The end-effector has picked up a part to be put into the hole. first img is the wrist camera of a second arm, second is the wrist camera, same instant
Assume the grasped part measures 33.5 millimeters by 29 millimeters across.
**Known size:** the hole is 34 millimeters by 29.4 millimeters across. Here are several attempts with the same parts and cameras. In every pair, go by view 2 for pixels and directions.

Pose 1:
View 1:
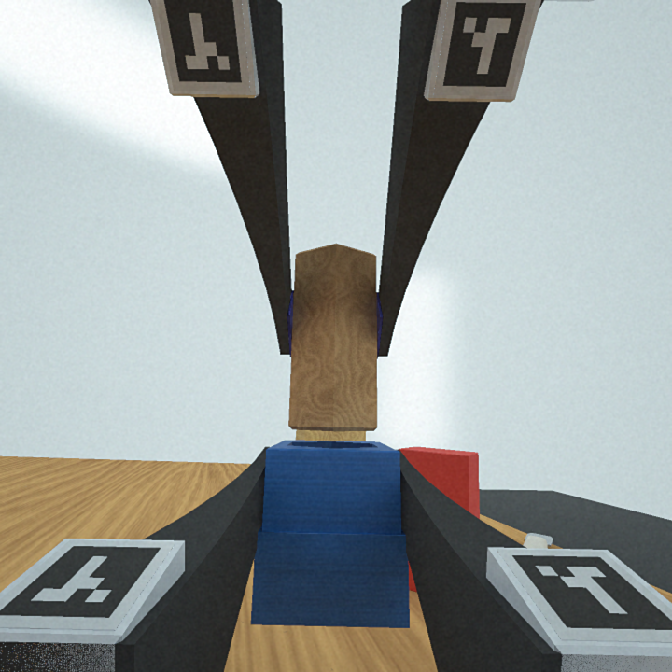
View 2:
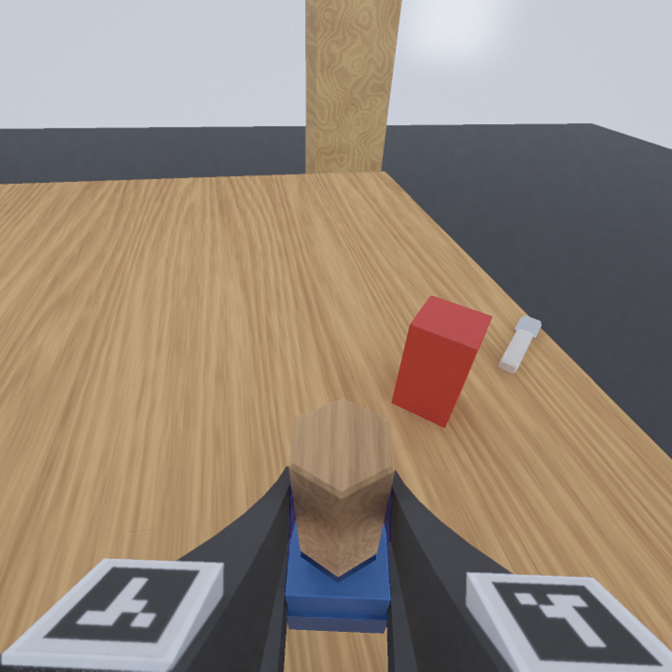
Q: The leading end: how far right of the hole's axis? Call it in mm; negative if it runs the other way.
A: 0.0

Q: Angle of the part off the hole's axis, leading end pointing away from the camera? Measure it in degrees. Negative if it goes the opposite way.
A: 0
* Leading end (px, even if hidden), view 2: [338, 530]

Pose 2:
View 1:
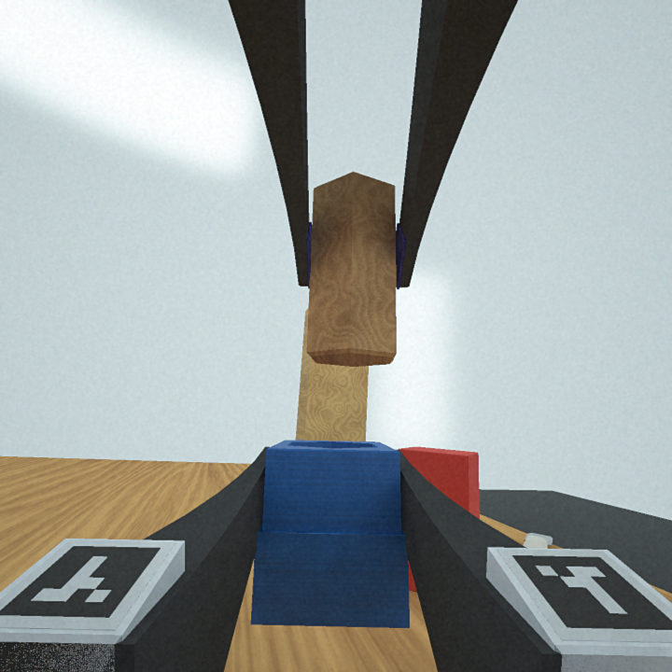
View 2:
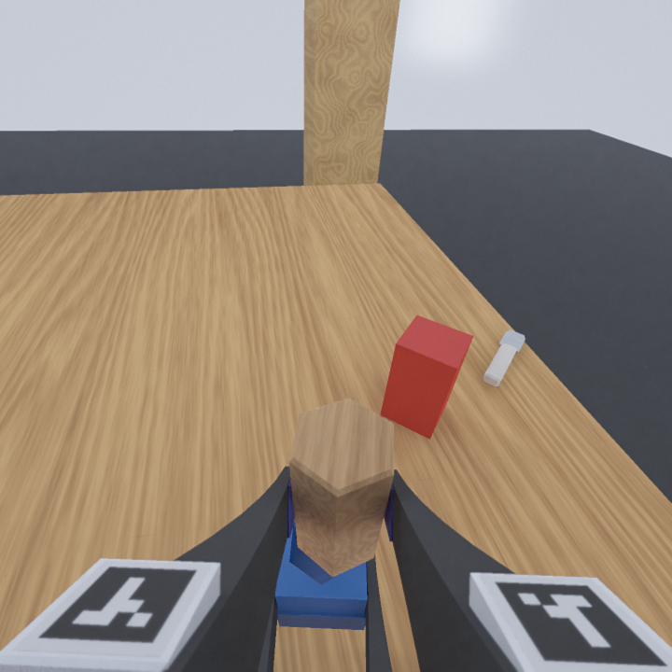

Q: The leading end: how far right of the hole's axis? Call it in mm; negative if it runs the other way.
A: 6.1

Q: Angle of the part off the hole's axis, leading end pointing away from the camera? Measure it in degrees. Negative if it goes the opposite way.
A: 0
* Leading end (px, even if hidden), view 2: [337, 531]

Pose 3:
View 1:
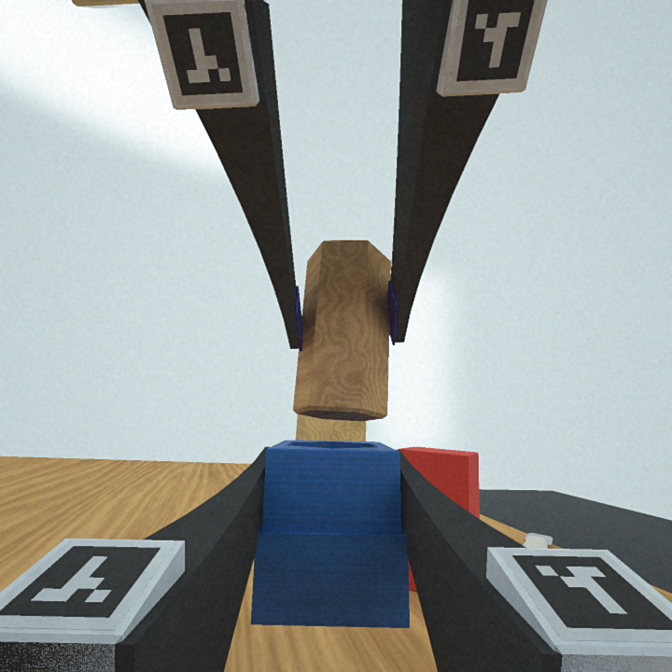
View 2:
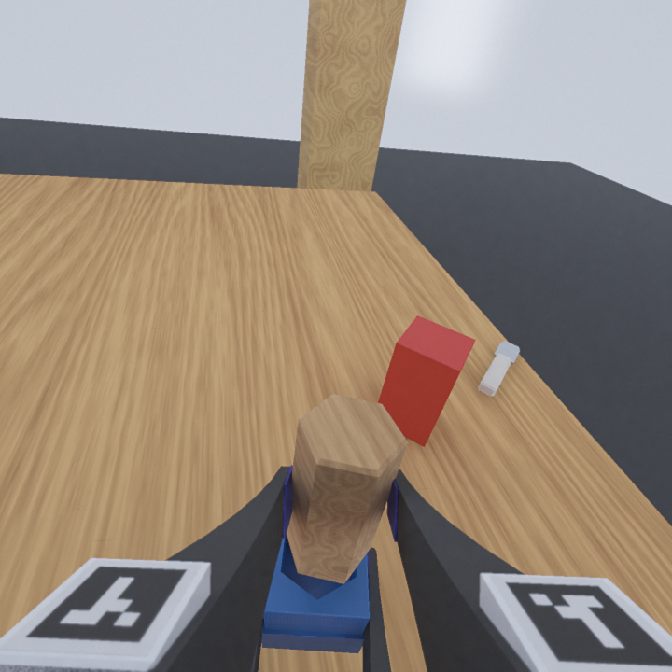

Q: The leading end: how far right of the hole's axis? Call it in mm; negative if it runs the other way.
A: 2.2

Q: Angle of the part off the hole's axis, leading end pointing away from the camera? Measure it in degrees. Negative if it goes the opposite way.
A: -6
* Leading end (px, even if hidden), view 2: [326, 540]

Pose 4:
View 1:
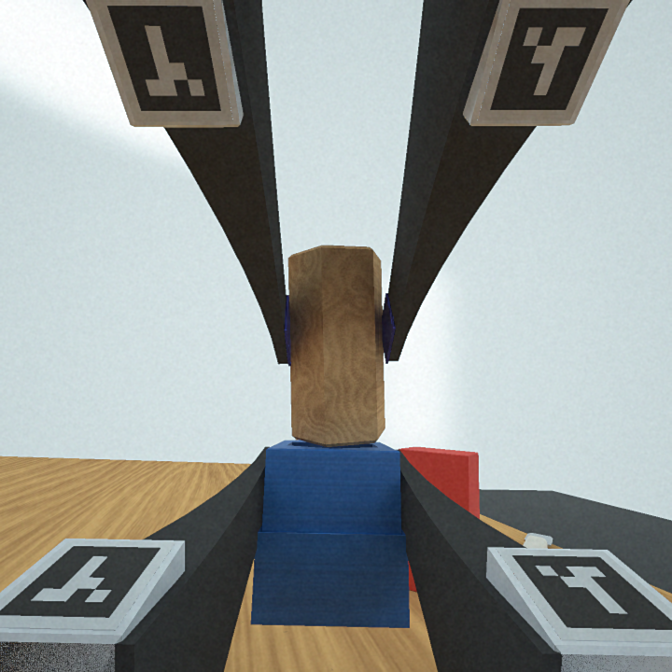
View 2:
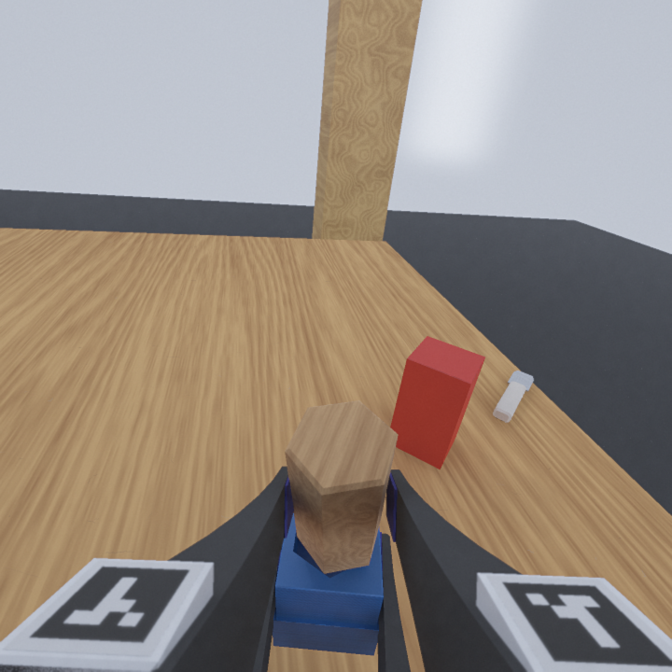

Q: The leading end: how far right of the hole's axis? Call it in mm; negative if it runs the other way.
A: 2.6

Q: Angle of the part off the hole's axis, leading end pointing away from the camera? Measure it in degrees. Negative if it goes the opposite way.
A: 11
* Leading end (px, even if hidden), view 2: [339, 530]
